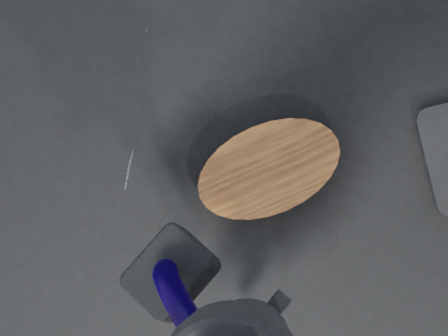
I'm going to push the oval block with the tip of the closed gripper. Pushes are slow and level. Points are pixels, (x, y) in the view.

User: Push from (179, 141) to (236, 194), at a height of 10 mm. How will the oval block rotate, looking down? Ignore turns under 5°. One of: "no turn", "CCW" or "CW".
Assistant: CCW
